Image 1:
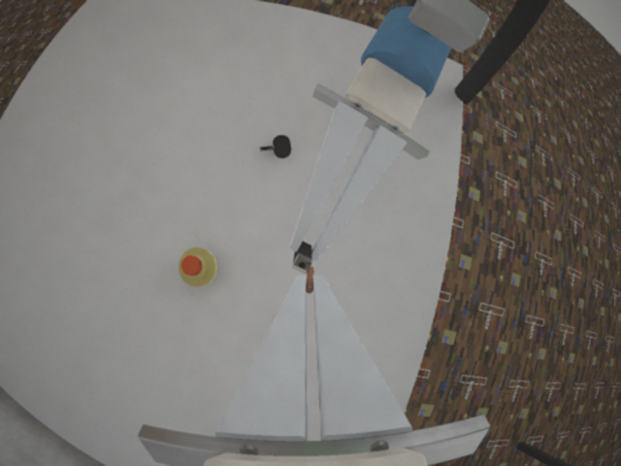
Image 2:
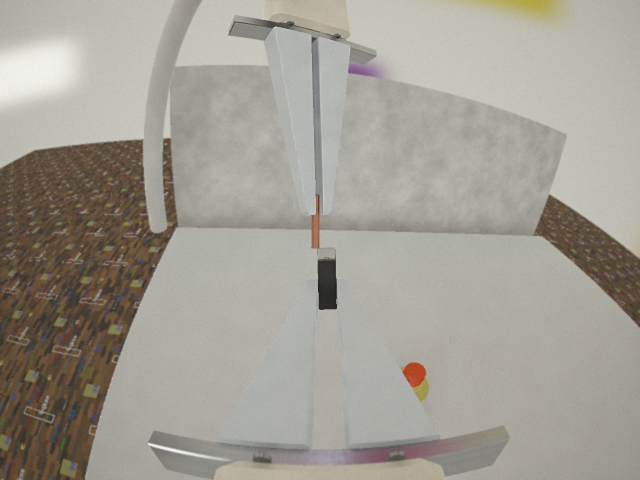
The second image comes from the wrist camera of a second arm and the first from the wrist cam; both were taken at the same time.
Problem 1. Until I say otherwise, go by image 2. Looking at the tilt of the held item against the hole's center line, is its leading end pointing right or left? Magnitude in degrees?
2° left
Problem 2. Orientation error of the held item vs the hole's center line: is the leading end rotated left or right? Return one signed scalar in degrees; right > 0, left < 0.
-2
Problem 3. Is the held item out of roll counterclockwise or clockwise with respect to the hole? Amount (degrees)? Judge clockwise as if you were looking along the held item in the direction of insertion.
Unclear from this view: somewhere between 4° clockwise and 31° counterclockwise. A closer look or another angle would help.
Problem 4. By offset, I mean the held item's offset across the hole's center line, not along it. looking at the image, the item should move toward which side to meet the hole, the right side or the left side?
the right side
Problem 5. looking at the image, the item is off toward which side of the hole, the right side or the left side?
the left side
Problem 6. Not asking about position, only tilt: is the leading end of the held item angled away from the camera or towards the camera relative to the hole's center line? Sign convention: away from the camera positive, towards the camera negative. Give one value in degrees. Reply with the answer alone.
0
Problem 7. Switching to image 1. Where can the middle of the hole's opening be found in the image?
[302, 265]
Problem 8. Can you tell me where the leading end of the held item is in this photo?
[310, 269]
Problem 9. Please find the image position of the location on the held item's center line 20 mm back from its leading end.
[309, 282]
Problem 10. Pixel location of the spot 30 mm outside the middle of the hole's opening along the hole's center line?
[300, 286]
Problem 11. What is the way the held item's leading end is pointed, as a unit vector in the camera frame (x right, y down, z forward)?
[0.04, -0.27, 0.96]
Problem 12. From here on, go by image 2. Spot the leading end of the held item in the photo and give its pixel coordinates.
[315, 248]
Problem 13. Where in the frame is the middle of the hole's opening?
[326, 248]
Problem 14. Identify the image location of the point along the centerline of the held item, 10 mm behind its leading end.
[315, 231]
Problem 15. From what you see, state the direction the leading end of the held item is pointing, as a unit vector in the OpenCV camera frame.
[-0.01, 1.00, 0.04]
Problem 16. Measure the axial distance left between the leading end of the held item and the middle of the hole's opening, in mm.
0
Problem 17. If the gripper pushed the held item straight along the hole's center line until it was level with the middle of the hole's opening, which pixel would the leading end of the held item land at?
[315, 248]
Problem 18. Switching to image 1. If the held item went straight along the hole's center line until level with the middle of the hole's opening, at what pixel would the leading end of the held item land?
[310, 269]
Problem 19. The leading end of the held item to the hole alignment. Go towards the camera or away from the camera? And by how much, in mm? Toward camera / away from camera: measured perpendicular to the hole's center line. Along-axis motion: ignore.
2 mm towards
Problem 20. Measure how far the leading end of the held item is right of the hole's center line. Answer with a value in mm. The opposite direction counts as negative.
6
